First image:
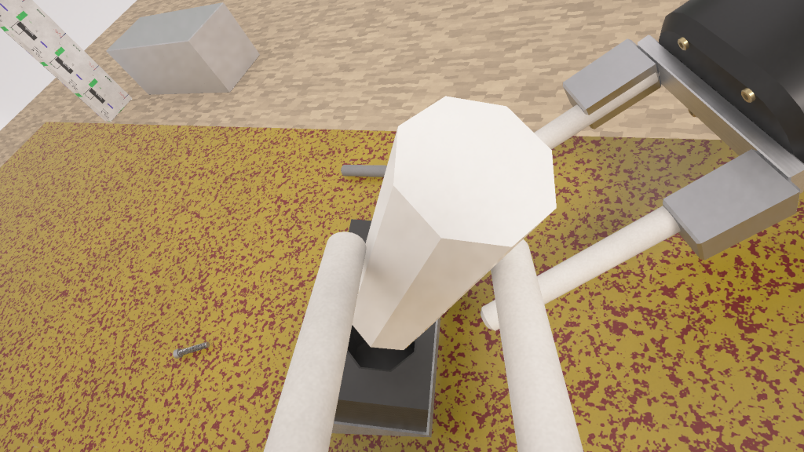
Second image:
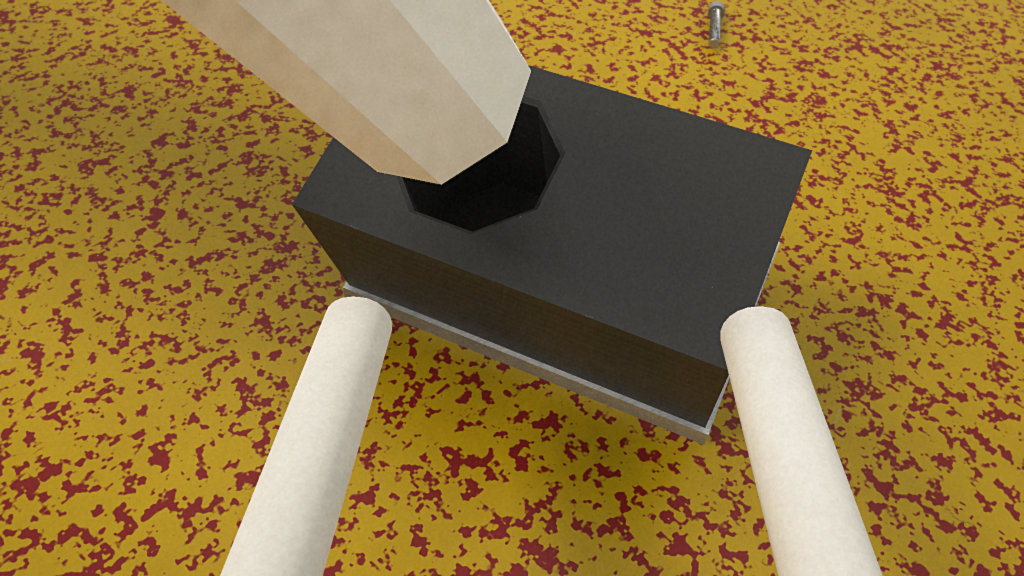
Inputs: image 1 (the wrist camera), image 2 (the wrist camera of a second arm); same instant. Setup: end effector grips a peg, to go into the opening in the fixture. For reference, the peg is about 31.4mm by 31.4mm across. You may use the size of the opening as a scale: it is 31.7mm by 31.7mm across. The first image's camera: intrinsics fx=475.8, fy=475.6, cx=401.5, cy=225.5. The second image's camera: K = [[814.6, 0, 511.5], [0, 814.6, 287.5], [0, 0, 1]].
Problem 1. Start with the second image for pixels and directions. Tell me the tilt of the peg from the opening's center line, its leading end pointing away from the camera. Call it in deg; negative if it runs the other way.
3
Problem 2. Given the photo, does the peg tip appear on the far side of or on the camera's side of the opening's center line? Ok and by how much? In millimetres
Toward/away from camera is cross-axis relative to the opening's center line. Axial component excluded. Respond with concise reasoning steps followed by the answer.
The second image: leading end at (438, 94), opening at (476, 155)
The first image: leading end at (390, 309), opening at (380, 333)
Let g be the gap along the axis, d the offset away from the second image's camera, and s the offset to the right in the second image
s ≈ -3.7 mm
In the second image it looks 11.7 mm out along the axis: 0.56 g + 0.83 d + 0.02 s = 11.7
In the first image it looks 8.8 mm out along the axis: 0.39 g - 0.36 d + 0.85 s = 8.8
Solving: g = 26.9 mm, d = -4.0 mm
Final answer: Camera's side, 4.0 mm
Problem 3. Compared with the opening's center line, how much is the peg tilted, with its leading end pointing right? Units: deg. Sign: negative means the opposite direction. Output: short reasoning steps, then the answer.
Leading end at (438, 94)
20 mm back along its center line: (381, 31)
If it were straight, that would be at (413, 12)
The difference has a component of 35.5 px left
At about 6.65 px/mm, that's 35.5 / 6.65 = 5.3 mm
Its rear end leans asin(5.3 / 20) = 15° that way, so its leading end points right
Final answer: 15
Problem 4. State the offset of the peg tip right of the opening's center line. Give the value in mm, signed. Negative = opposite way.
-3.7
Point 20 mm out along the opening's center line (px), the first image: (377, 314)
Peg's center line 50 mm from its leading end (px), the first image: (413, 269)
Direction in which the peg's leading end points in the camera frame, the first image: [-0.17, 0.40, 0.90]
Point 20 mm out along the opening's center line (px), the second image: (460, 95)
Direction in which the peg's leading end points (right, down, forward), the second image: [0.35, 0.26, 0.90]
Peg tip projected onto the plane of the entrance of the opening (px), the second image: (463, 176)
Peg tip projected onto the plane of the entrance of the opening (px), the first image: (392, 335)
